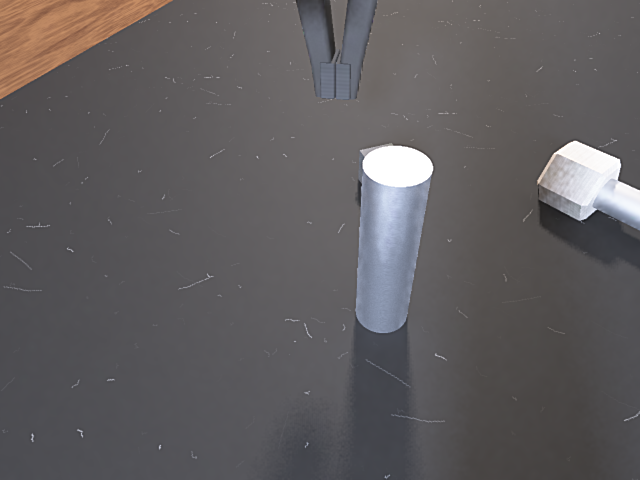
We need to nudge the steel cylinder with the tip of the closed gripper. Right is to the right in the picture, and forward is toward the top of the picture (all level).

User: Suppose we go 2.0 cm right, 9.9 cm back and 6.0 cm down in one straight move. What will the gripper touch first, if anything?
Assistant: The steel cylinder
